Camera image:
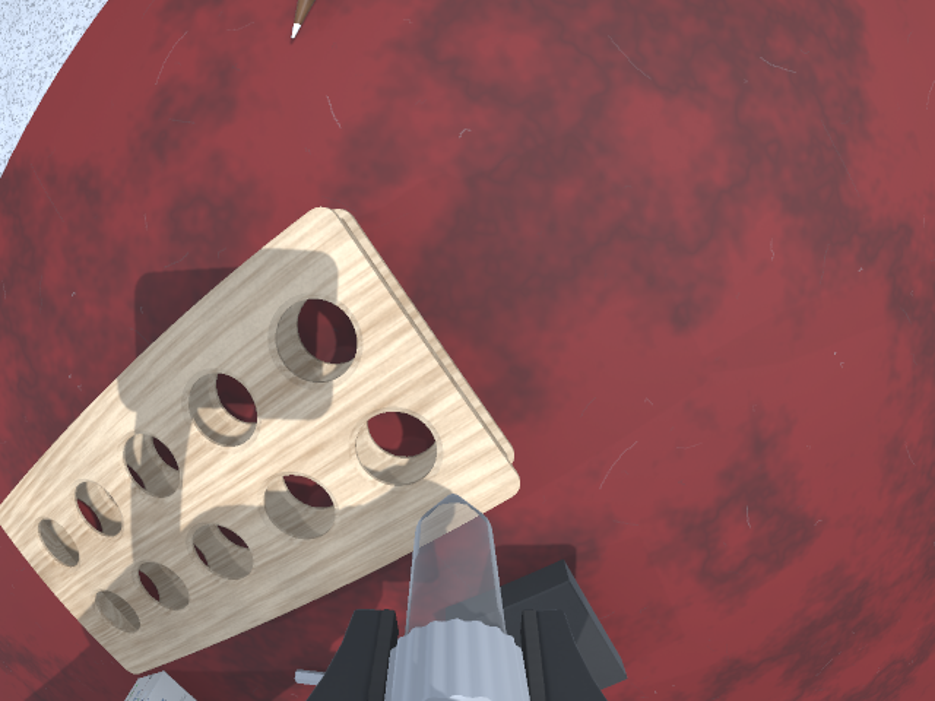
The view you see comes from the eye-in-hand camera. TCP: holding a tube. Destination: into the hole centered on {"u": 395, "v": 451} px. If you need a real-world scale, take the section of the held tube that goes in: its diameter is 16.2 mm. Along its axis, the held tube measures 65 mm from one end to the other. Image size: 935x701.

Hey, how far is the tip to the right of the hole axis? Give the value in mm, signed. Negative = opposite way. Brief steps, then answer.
Tip at (453, 501), hole at (395, 451)
Gap along the axis ≈ 5.1 mm
Pushed straight in, it lands at (453, 490)
Its miss has a component of 63.7 px to the right
Scale that way ≈ 4.19 px/mm
Offset = 63.7 / 4.19 = 15.2 mm
Final answer: 15.2

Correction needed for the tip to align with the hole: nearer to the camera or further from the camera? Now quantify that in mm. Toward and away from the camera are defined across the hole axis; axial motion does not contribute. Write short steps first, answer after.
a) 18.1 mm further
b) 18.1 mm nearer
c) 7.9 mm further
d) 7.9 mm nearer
Tip at (453, 501), hole at (395, 451)
Gap along the axis ≈ 5.1 mm
Pushed straight in, it lands at (453, 490)
Its miss has a component of 29.2 px further from the camera
Scale that way ≈ 3.68 px/mm
Offset = 29.2 / 3.68 = 7.9 mm
Final answer: d

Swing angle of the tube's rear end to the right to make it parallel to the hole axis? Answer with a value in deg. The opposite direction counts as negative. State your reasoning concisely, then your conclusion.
Tip at (453, 501)
50 mm back along its center line: (456, 660)
If it were straight, that would be at (447, 660)
The difference has a component of 8.2 px to the right
At about 6.55 px/mm, that's 8.2 / 6.55 = 1.3 mm
Its rear end leans asin(1.3 / 50) = 1° that way, so its tip points to the left
Final answer: -1

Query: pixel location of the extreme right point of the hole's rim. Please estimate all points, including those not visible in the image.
(436, 458)

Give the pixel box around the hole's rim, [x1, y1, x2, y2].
[354, 413, 436, 488]

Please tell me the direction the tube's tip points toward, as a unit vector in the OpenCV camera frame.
[-0.03, -0.24, 0.97]

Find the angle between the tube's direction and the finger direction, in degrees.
10 degrees

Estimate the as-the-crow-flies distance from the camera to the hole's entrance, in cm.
12.4 cm

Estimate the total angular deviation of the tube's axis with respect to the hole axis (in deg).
1 degree
